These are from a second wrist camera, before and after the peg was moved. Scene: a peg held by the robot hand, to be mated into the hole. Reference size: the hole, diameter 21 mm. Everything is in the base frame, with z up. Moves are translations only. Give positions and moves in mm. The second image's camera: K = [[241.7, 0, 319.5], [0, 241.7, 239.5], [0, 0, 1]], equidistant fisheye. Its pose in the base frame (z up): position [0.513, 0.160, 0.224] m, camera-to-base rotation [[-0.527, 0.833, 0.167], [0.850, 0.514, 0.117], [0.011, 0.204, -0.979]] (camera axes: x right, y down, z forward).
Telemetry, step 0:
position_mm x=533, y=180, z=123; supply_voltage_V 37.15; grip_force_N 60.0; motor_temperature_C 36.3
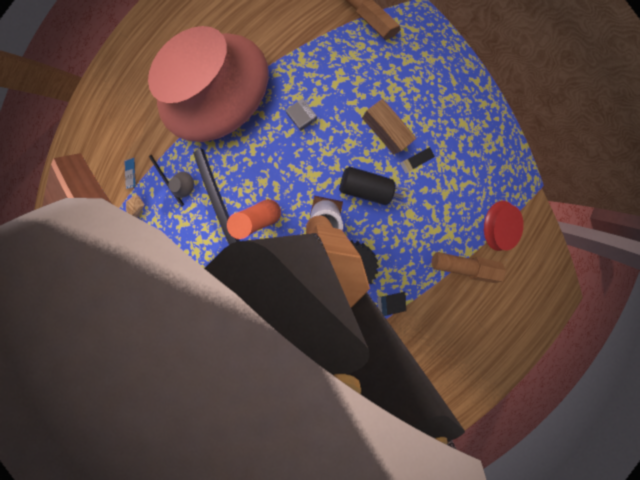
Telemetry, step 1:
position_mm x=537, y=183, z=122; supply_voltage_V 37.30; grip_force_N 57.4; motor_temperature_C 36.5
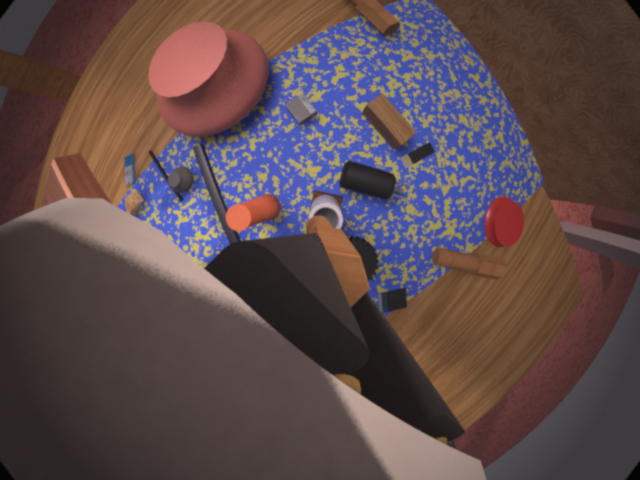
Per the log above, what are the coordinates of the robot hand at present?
x=537, y=183, z=122
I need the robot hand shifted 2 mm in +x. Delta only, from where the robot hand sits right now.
x=2, y=0, z=0
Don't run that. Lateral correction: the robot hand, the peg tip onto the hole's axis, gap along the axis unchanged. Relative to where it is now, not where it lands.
x=-6, y=3, z=1
